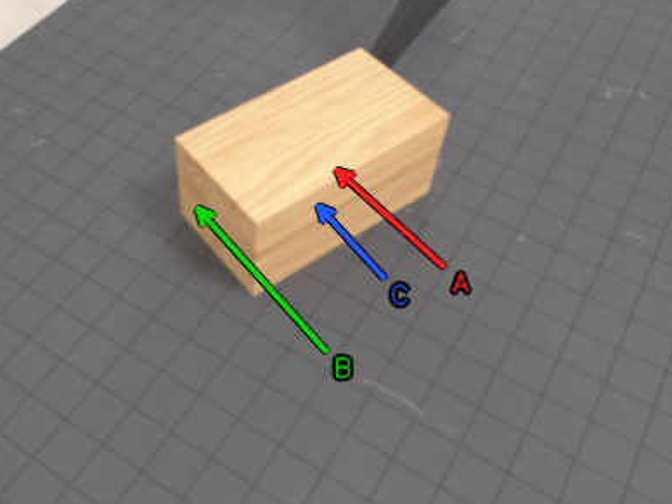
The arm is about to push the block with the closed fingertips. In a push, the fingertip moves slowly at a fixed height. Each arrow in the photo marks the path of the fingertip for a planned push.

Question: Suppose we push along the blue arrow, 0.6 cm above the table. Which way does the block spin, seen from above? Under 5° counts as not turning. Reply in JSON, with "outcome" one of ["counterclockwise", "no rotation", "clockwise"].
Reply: {"outcome": "no rotation"}
